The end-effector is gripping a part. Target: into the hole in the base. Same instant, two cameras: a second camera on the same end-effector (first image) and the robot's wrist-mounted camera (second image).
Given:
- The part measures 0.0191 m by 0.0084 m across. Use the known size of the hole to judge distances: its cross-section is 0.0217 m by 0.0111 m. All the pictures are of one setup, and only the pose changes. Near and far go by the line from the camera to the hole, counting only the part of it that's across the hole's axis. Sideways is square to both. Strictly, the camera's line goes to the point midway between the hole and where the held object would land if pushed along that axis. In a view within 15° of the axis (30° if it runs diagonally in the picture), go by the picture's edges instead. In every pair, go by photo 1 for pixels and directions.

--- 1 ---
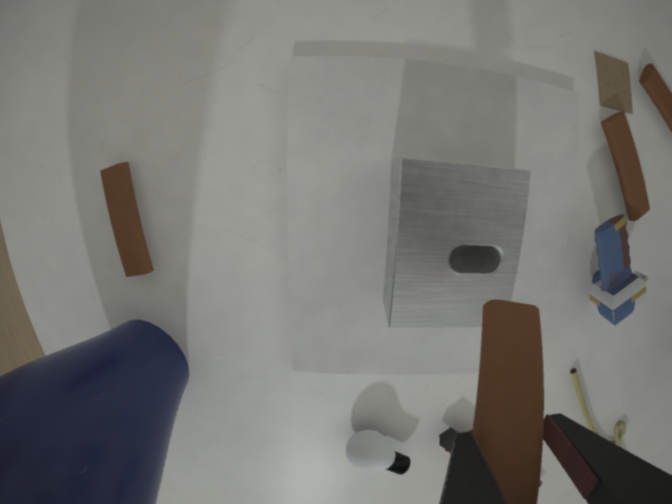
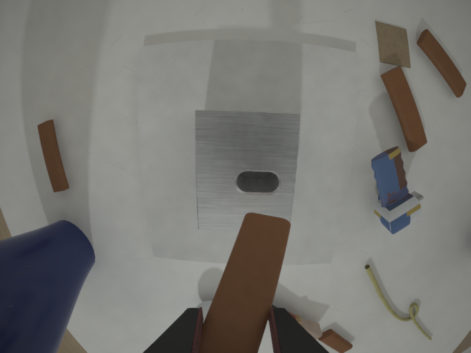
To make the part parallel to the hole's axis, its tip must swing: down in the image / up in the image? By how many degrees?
Down, 27.1°
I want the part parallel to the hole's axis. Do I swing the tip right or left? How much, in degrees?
Left, 15.6°
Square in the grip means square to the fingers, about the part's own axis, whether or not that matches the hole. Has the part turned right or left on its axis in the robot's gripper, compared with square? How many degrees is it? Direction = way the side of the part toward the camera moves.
Left, 5.5°
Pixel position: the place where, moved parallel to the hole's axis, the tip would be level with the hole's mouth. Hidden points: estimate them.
[480, 278]
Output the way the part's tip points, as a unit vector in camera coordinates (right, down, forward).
[0.31, -0.68, 0.67]

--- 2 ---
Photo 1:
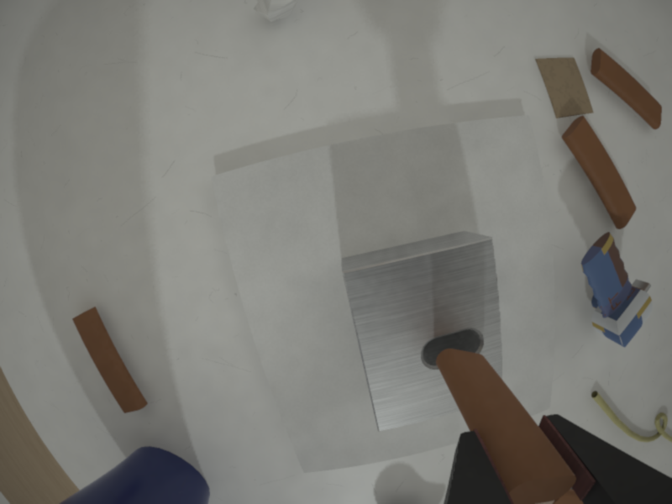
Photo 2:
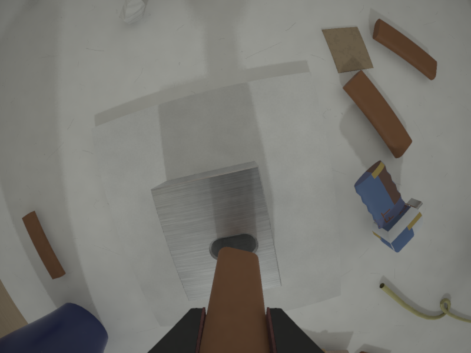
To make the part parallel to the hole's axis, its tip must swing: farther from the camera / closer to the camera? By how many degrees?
Farther, 0.8°
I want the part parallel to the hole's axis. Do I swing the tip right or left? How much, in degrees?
Left, 2.1°
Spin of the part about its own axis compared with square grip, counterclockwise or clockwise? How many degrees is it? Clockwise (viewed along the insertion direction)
Clockwise, 14.5°
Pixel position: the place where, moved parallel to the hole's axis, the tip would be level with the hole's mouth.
[458, 357]
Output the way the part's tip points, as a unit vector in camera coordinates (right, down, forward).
[0.02, -0.18, 0.98]

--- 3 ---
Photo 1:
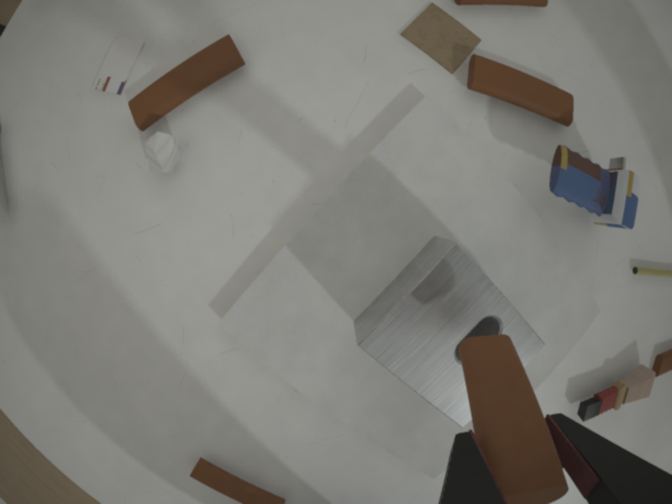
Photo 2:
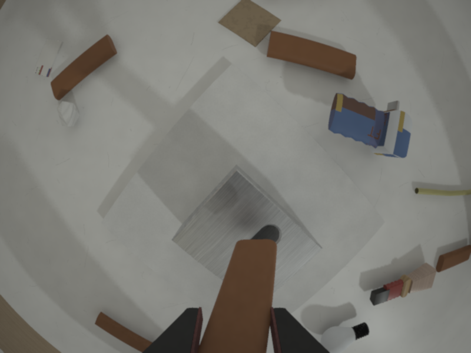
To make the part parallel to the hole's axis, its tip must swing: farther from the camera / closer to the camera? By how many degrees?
Closer, 0.8°
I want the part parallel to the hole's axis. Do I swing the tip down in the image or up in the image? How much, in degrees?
Down, 16.0°
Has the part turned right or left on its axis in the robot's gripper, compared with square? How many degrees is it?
Left, 7.8°
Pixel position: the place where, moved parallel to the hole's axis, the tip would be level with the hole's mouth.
[470, 331]
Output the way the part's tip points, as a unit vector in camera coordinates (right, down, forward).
[0.19, -0.33, 0.93]

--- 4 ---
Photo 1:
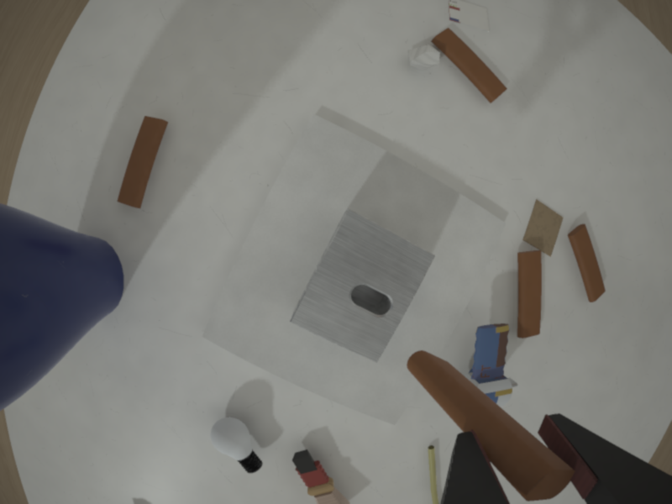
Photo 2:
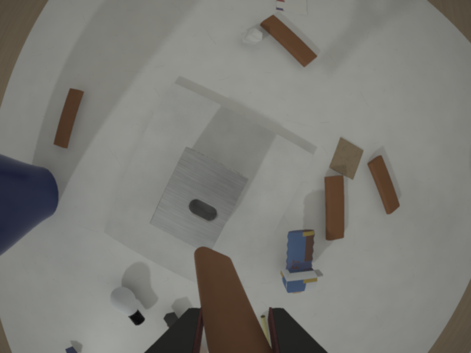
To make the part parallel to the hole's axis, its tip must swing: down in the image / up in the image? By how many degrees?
Down, 6.0°
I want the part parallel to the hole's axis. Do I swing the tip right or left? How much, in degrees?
Right, 10.7°
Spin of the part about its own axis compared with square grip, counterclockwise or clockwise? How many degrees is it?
Clockwise, 31.6°
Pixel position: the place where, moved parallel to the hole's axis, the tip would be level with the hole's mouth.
[392, 319]
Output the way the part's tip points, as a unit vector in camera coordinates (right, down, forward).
[-0.22, -0.16, 0.96]

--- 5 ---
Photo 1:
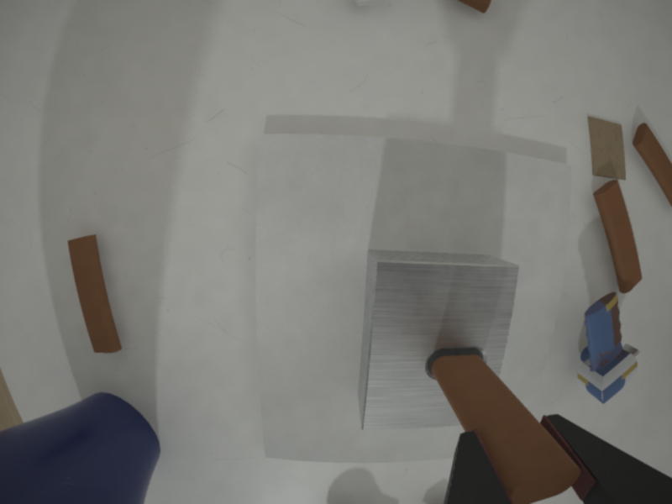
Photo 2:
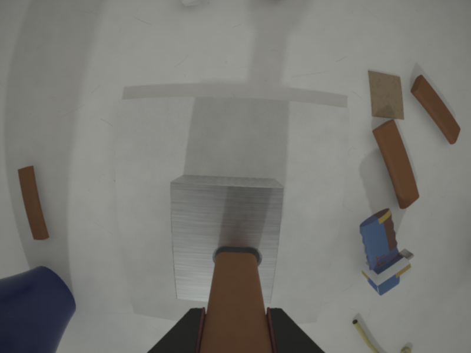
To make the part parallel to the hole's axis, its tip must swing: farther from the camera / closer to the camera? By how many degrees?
Farther, 0.1°
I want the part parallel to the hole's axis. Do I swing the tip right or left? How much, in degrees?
Right, 0.1°
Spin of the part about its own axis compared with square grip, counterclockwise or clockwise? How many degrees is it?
Clockwise, 2.4°
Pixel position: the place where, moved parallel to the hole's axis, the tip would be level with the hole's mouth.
[455, 363]
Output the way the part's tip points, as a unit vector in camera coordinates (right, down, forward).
[0.00, -0.14, 0.99]
